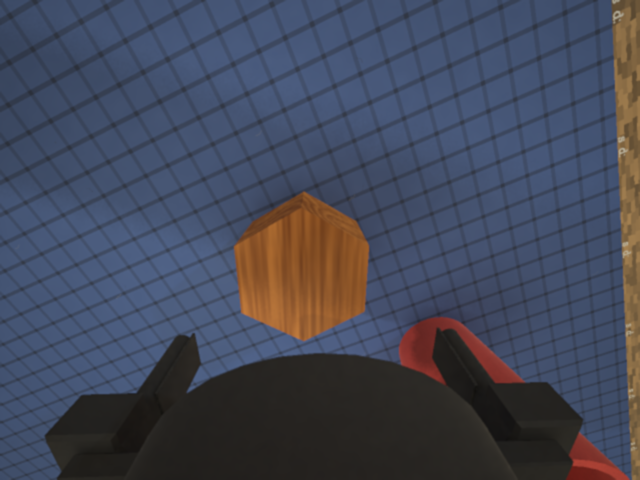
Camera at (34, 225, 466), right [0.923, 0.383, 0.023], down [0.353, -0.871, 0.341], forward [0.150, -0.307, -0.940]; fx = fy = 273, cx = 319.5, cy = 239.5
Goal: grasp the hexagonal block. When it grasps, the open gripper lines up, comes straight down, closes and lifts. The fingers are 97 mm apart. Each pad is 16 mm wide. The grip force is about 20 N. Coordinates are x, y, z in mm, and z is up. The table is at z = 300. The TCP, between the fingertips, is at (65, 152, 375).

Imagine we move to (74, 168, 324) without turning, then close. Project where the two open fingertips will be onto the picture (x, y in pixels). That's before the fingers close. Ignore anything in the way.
(256, 268) and (425, 265)

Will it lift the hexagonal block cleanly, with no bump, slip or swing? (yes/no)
no

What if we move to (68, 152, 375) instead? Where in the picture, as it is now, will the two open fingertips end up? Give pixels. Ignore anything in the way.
(206, 350) and (440, 345)

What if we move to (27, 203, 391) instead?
(86, 209) and (435, 203)
